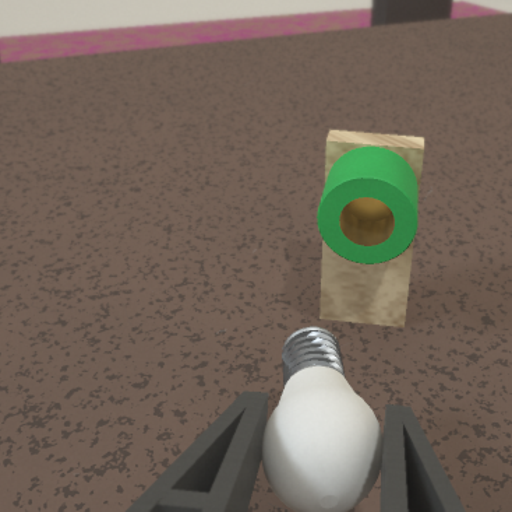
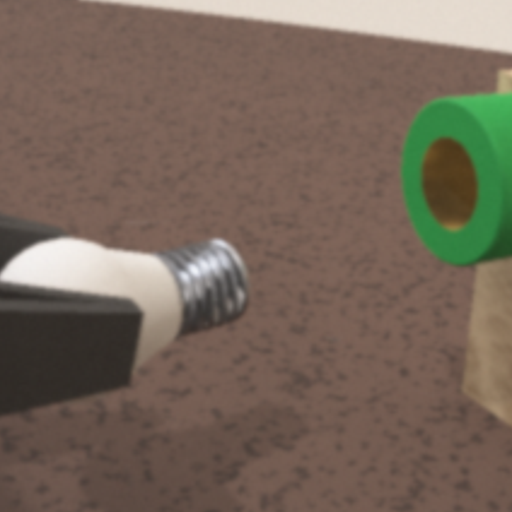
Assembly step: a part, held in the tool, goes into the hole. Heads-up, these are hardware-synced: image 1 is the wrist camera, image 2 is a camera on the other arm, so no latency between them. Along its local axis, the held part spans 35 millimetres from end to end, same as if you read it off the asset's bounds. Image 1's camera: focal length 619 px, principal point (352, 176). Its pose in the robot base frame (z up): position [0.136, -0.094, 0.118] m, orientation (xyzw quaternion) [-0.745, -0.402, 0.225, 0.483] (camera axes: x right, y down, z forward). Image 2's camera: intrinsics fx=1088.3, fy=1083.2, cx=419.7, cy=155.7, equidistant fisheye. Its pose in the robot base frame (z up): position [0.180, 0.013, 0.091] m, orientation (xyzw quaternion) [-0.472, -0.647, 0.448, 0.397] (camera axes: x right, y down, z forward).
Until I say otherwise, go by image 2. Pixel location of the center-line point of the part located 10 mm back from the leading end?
(165, 296)

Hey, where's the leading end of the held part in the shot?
(224, 280)

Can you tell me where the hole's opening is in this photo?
(448, 183)

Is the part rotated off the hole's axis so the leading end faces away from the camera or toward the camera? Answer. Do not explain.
Away

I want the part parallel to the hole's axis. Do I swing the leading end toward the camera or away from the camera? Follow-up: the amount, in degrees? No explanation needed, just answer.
Toward, 13 degrees

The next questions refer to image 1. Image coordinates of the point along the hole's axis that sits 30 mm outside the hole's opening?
(356, 298)

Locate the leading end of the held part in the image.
(310, 348)

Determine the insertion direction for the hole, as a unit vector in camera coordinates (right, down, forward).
[0.09, -0.43, 0.90]

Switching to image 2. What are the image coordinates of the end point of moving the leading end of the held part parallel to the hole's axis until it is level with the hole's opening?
(406, 249)

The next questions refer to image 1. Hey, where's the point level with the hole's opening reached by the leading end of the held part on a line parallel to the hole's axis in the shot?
(329, 265)

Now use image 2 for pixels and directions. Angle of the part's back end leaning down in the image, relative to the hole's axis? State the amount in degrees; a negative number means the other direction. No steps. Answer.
4

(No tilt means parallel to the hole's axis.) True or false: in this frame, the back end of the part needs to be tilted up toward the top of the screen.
True

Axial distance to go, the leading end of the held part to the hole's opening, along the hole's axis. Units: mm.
30.4 mm

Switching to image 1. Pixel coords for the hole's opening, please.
(366, 222)

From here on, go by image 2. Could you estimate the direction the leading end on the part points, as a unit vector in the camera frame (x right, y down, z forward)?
[0.65, -0.14, 0.75]

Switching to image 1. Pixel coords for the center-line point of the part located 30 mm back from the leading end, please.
(325, 473)

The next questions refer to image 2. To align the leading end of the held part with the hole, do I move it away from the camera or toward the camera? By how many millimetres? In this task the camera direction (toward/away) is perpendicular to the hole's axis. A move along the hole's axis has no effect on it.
Toward, 13.3 mm
